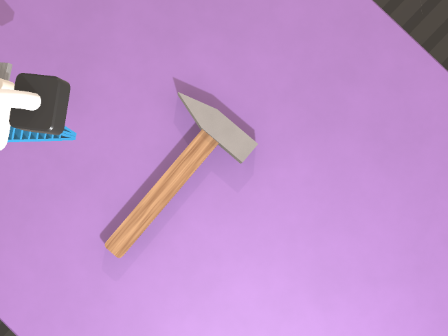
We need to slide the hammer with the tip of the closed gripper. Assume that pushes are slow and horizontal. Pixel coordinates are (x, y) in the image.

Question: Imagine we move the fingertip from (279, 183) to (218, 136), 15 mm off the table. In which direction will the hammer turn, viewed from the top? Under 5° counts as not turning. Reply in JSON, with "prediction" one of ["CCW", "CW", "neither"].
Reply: {"prediction": "neither"}
